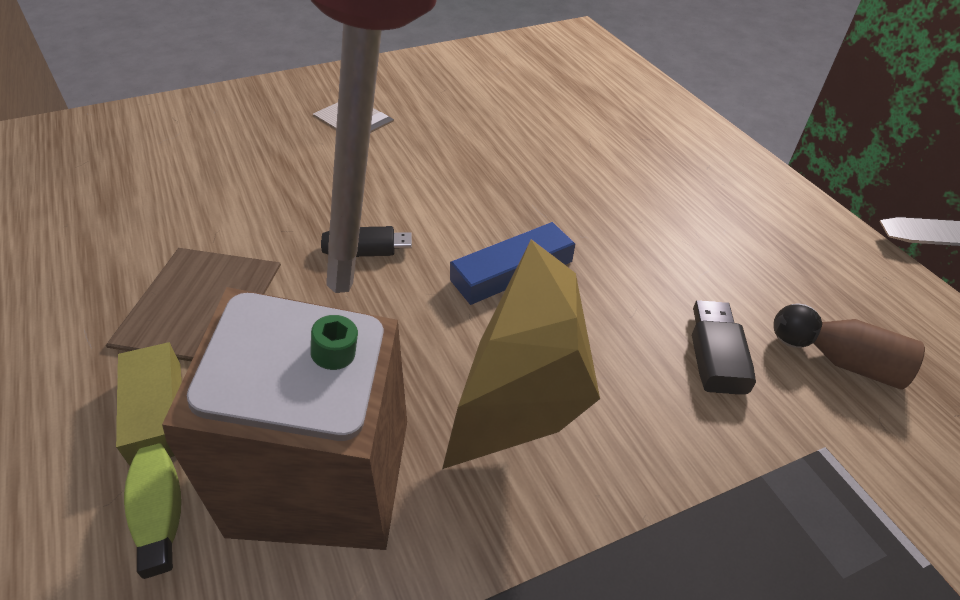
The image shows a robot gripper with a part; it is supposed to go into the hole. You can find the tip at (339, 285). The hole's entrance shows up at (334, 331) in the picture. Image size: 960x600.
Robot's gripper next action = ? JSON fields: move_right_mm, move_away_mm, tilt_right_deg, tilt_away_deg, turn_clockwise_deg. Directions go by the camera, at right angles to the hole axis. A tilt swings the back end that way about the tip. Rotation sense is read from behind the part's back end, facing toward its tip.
{"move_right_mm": -0.2, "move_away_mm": -0.3, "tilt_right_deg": 0, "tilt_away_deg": 0, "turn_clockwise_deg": -7}
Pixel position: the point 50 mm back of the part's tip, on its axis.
(359, 66)
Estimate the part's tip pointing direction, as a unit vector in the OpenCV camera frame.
[-0.22, 0.67, 0.71]
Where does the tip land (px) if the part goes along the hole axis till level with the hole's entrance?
(335, 330)
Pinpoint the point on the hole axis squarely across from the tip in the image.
(338, 285)
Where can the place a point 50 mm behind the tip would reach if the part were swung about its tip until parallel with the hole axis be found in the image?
(359, 66)
